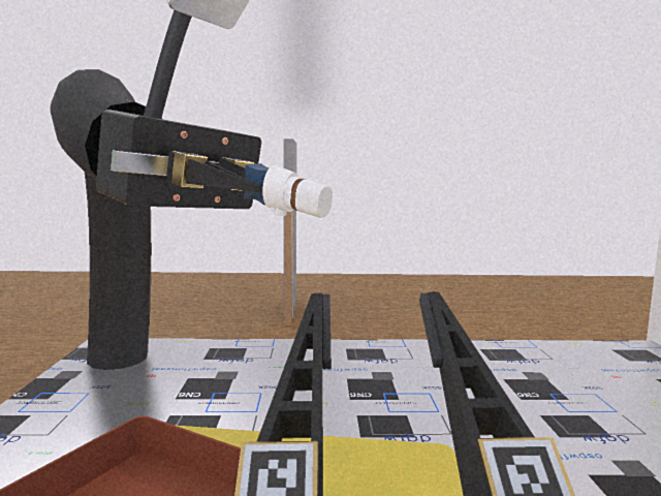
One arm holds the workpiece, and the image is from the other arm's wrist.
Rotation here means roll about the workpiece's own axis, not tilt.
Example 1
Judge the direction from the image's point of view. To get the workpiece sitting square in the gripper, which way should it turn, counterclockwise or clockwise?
Clockwise
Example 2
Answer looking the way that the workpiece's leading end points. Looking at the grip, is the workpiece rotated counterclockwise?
No
